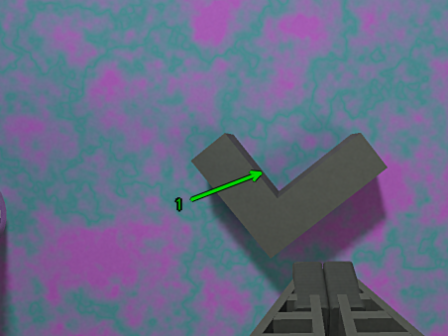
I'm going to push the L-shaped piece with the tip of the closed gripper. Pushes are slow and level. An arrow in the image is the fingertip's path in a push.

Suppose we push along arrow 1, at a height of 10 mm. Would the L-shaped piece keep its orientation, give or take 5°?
No.
